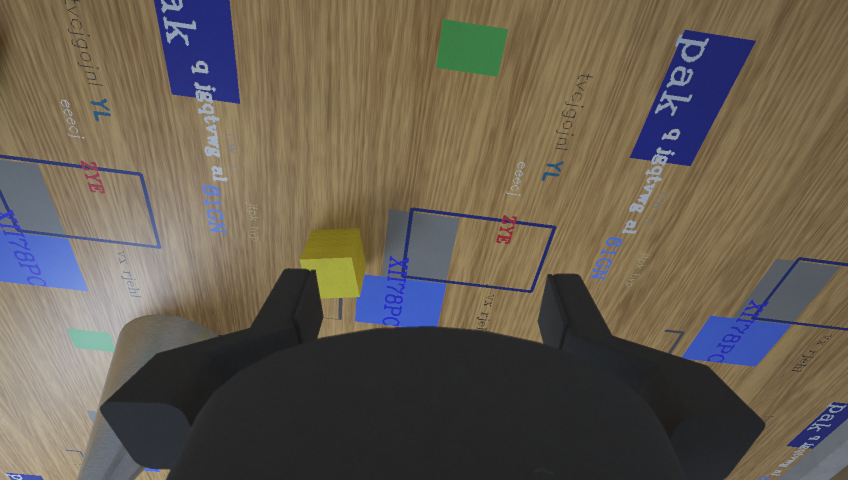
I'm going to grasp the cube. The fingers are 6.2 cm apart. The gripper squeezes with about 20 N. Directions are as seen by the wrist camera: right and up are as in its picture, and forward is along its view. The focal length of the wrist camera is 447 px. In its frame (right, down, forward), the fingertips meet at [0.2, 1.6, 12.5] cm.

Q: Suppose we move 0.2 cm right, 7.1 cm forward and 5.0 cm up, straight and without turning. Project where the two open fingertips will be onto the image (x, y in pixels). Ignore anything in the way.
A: [362, 160] and [503, 162]

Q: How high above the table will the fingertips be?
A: 1.2 cm

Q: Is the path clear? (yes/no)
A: yes

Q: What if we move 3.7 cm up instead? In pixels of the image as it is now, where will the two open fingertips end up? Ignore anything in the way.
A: [320, 161] and [542, 164]

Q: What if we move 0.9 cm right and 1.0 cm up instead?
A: [352, 257] and [574, 261]

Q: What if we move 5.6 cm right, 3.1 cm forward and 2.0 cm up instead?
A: [500, 225] and [679, 228]

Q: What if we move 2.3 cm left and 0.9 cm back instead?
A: [225, 297] and [463, 302]

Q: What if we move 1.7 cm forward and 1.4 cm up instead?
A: [332, 243] and [527, 247]

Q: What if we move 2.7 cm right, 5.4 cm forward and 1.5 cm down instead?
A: [417, 314] and [572, 317]
